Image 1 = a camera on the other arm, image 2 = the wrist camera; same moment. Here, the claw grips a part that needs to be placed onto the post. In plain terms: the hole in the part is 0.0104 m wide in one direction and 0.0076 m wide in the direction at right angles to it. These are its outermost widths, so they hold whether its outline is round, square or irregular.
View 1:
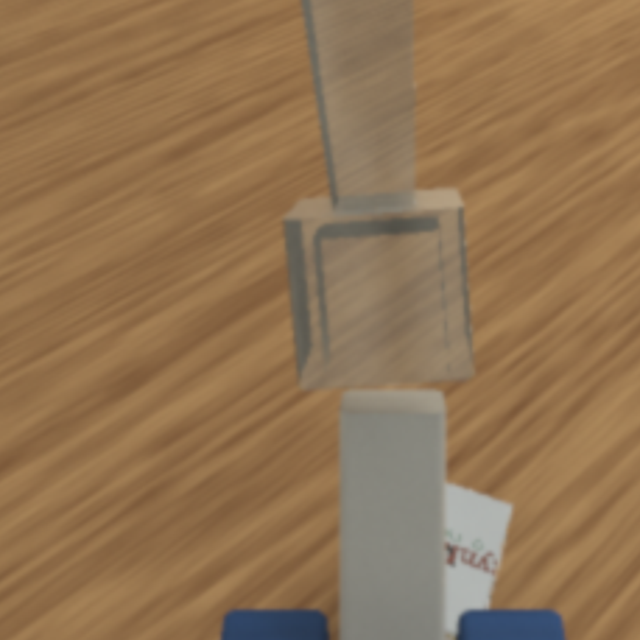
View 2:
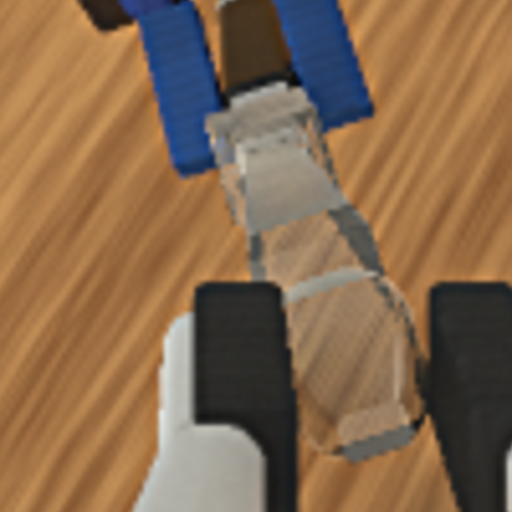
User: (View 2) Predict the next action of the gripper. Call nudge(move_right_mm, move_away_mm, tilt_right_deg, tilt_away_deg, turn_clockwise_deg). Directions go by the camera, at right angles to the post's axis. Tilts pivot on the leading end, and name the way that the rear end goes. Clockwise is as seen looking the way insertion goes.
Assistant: nudge(0.6, 5.7, -3, 5, -1)
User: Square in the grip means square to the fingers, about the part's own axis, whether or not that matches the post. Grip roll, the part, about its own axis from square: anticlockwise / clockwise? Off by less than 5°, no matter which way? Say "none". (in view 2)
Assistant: anticlockwise
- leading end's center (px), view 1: (388, 362)
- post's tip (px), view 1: (392, 401)
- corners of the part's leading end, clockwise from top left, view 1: (314, 346), (466, 336), (475, 381), (296, 392)
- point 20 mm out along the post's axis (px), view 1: (392, 187)
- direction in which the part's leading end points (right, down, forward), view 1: [0.07, 0.99, 0.12]
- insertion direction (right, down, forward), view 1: [0.00, 1.00, 0.04]
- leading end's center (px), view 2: (265, 141)
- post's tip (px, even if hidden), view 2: (274, 167)
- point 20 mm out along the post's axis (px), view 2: (282, 225)
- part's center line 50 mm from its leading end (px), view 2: (310, 259)
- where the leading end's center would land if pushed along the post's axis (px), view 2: (264, 128)
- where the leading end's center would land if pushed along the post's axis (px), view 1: (388, 421)
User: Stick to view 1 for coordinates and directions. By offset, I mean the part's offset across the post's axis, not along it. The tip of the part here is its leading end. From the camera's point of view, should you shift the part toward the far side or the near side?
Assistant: The far side
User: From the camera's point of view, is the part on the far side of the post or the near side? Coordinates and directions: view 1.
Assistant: The near side
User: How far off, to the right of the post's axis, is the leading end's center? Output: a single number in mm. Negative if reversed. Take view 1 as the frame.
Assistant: -0.4
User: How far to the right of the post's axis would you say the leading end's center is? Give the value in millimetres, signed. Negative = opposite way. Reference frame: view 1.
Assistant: -0.4
